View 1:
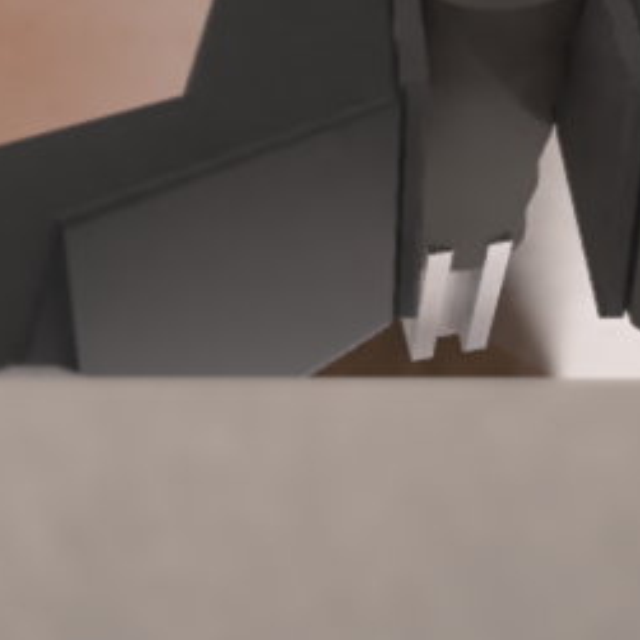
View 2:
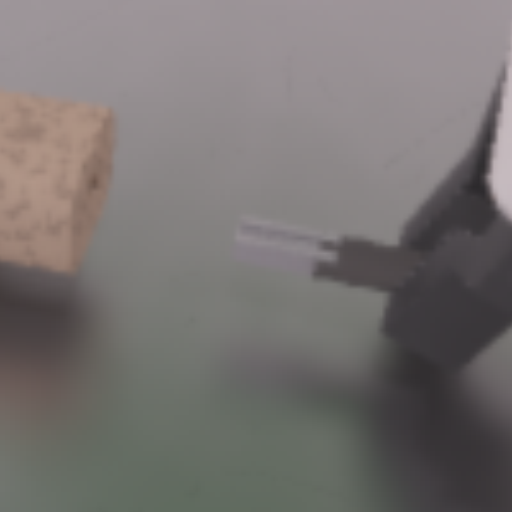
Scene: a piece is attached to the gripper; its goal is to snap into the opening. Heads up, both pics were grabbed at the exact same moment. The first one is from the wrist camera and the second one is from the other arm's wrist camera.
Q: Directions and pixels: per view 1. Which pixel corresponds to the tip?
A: [439, 321]
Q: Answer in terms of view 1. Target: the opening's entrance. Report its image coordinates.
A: [426, 520]
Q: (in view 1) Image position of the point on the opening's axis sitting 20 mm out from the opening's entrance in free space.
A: [444, 437]
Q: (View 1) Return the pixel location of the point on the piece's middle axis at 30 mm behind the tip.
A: [482, 96]
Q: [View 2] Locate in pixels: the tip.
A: [237, 237]
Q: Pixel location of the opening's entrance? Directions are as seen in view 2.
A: [95, 181]
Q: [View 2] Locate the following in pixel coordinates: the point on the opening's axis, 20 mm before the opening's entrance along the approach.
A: [211, 202]
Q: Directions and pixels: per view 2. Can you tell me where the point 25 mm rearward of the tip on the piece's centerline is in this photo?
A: [388, 268]
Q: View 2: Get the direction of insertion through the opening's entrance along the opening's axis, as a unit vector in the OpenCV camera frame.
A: [-0.93, -0.19, 0.31]
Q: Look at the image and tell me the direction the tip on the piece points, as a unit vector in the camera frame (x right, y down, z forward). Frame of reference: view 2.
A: [-0.93, -0.22, 0.31]
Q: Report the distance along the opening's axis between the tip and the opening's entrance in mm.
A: 25 mm
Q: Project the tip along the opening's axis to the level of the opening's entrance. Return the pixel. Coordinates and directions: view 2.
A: [94, 212]
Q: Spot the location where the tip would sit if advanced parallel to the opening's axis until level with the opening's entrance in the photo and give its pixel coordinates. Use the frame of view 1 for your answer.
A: [419, 439]
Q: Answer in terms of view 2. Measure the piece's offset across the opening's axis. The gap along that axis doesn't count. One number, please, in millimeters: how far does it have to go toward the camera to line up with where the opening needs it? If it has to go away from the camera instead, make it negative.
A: +5 mm
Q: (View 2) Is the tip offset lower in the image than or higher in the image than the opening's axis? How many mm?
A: lower, 5 mm
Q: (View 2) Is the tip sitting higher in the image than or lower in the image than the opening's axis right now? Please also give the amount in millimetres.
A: lower, 5 mm
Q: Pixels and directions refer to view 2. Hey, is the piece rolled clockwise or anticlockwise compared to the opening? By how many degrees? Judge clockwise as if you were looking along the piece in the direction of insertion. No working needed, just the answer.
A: anticlockwise, 11 deg
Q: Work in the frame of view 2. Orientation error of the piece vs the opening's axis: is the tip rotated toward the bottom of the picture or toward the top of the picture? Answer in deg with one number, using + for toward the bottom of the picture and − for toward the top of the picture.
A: -1
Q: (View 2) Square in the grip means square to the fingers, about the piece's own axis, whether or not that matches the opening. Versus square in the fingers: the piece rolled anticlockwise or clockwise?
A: anticlockwise
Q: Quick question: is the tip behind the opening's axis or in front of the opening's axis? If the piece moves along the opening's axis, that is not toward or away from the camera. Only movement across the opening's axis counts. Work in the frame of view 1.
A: behind
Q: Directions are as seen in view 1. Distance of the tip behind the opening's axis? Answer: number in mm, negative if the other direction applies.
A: 7
